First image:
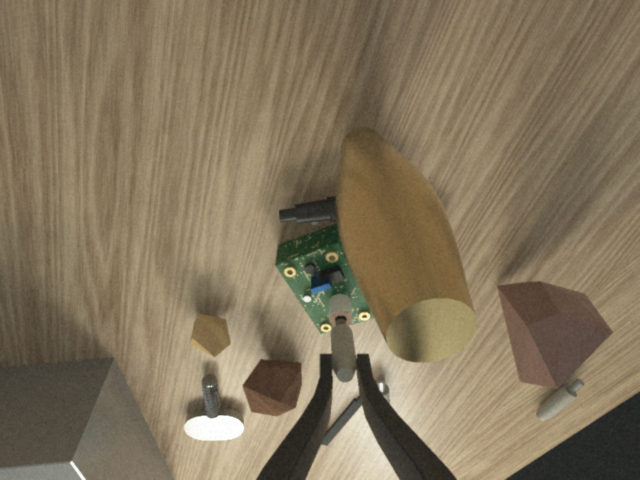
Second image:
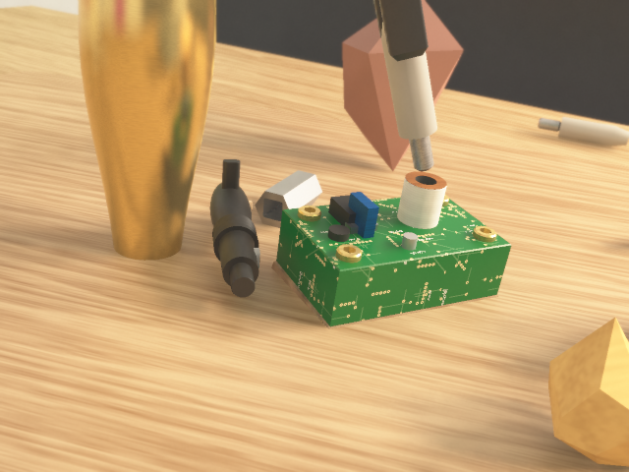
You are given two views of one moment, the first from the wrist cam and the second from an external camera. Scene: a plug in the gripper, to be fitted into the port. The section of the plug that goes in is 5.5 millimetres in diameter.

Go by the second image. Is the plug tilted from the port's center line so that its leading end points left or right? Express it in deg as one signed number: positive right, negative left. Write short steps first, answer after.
Leading end at [424, 168]
20 mm back along its center line: [412, 99]
If it were straight, that would be at [439, 97]
The difference has a component of 26.1 px left
At about 3.88 px/mm, that's 26.1 / 3.88 = 6.7 mm
Its back end leans asin(6.7 / 20) = 20° that way, so its leading end points right
Answer: 20
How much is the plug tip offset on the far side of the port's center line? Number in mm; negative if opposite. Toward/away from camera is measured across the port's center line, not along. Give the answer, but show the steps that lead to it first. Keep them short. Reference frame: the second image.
The second image: leading end at [424, 168], port at [425, 180]
The first image: leading end at [340, 323], port at [340, 319]
Let g be the gap along the axis, d the offset away from the second image's camera, and s the offset to the right in the second image
s ≈ -1.1 mm
In the second image it looks 3.1 mm out along the axis: 0.93 g + 0.38 d = 3.1
In the first image it looks -0.1 mm across the axis (right is positive): 0.95 d - 0.32 s = -0.1
Solving: g = 3.5 mm, d = -0.5 mm
Answer: -0.5
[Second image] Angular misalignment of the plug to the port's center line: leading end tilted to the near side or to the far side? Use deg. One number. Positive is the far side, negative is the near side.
6
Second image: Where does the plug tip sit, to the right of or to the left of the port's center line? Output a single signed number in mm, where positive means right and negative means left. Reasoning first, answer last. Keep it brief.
Leading end at [424, 168], port at [425, 180]
Gap along the axis ≈ 3.6 mm
Pushed straight in, it lands at [421, 180]
Its miss has a component of 4.1 px left
Scale that way ≈ 3.67 px/mm
Offset = 4.1 / 3.67 = 1.1 mm
Answer: -1.1
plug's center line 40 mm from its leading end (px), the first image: [344, 369]
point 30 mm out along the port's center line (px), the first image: [343, 370]
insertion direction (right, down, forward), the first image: [0.00, -0.59, 0.80]
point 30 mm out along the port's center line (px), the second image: [449, 73]
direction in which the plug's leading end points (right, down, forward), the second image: [0.22, 0.85, 0.48]
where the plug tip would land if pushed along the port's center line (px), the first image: [340, 317]
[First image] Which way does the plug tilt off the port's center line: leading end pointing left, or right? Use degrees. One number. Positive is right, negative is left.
-1
